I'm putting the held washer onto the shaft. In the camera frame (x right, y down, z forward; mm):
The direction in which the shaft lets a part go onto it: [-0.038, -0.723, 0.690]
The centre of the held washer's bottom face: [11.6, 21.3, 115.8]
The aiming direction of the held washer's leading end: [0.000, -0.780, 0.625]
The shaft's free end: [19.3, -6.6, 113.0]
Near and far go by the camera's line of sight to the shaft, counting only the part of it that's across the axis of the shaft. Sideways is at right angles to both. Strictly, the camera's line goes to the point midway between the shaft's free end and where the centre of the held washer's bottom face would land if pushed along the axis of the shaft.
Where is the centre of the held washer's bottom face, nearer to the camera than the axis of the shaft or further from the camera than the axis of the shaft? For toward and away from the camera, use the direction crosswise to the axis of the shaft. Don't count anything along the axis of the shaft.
Further

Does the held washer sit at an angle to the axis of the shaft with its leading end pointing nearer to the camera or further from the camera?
Nearer

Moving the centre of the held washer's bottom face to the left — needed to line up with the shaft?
No

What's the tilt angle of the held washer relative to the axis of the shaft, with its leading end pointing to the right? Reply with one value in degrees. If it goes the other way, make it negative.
3.1
